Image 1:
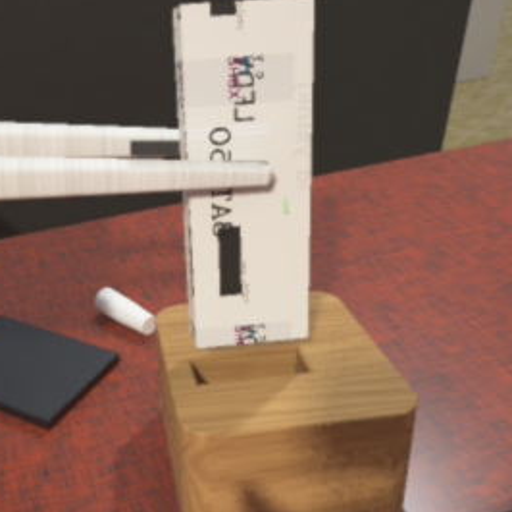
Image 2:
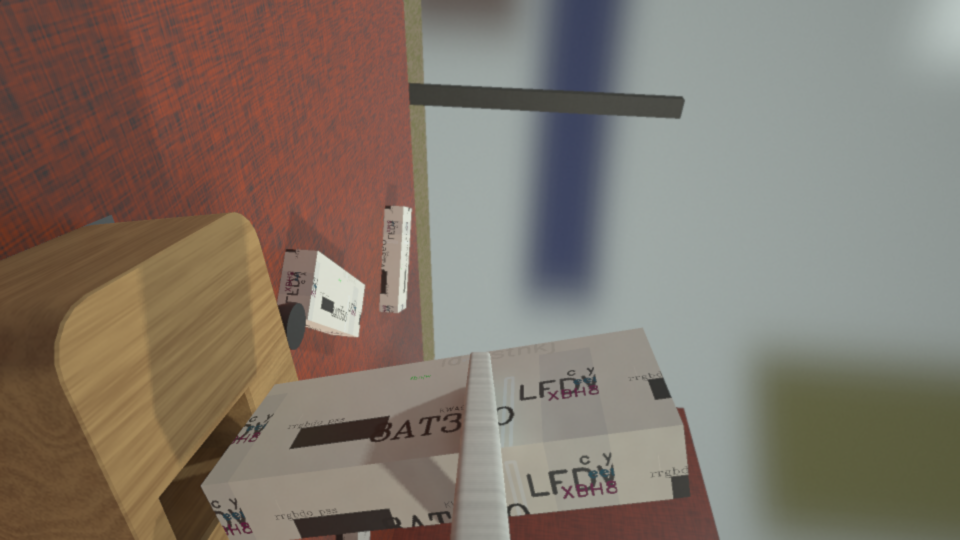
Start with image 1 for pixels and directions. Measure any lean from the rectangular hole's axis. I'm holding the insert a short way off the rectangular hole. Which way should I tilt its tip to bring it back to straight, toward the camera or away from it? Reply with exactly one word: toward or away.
away

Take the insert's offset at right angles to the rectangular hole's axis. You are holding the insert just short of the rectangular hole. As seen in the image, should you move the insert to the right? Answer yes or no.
Yes

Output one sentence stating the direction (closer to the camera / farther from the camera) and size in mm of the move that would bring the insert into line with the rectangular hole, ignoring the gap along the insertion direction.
Move it 3.0 mm closer to the camera.

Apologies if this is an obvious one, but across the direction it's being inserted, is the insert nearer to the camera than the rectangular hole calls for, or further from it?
further

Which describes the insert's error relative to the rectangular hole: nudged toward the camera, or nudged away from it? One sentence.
It's nudged away from the camera.
